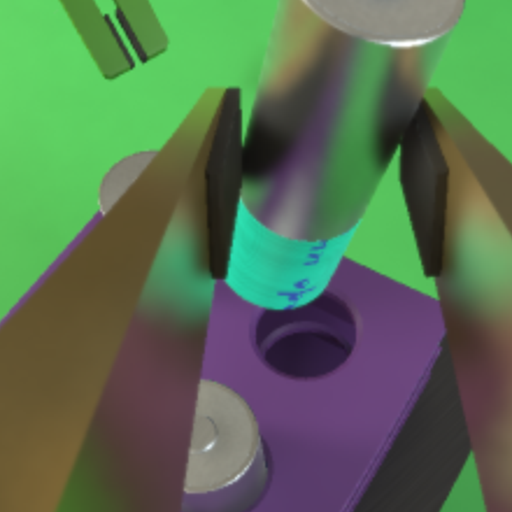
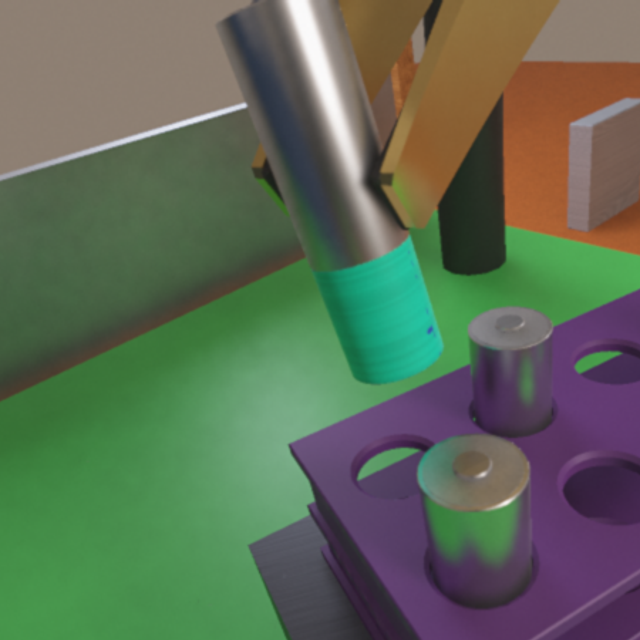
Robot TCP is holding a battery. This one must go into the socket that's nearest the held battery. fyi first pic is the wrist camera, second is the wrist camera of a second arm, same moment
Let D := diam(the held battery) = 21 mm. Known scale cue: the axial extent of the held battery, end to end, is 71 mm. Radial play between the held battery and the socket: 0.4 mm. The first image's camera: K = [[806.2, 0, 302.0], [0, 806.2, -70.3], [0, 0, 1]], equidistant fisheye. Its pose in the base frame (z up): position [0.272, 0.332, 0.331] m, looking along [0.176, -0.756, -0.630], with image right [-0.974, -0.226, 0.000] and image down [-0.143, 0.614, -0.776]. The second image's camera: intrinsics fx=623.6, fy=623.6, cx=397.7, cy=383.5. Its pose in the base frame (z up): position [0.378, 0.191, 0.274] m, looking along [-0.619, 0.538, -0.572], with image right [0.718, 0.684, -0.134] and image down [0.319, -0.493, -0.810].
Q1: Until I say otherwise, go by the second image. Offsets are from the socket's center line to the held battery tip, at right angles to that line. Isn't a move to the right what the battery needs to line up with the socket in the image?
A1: No

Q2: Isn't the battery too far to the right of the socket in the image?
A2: Yes

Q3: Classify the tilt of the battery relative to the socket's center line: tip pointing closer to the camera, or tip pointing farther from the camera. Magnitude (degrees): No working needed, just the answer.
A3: 6.9° closer

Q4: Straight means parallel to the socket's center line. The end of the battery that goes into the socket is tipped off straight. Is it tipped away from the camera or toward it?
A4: toward

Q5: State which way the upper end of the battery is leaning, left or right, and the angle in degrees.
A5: Left, 8.9 degrees

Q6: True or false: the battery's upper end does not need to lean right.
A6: false

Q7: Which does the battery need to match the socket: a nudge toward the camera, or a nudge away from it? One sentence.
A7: It needs a nudge away from the camera.

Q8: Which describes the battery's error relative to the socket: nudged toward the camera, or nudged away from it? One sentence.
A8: It's nudged toward the camera.

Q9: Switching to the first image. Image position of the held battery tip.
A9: (275, 257)

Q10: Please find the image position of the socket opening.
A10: (305, 329)

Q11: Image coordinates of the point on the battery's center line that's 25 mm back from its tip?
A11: (302, 185)

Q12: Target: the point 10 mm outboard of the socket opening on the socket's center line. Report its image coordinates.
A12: (306, 310)

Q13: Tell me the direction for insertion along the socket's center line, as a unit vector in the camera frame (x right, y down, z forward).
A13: [0.00, 0.78, 0.63]

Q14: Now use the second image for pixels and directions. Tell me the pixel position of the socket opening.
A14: (397, 464)

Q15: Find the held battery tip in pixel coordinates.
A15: (397, 359)

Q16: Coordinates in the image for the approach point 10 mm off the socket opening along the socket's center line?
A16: (391, 434)

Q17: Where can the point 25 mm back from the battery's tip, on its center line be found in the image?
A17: (360, 253)

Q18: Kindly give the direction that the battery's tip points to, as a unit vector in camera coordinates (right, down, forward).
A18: [0.30, 0.83, 0.46]

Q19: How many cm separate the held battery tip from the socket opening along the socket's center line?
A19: 3.36 cm

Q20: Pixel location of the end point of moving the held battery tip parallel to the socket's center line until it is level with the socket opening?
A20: (415, 471)

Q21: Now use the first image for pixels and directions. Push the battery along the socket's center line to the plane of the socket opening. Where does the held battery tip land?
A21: (279, 328)
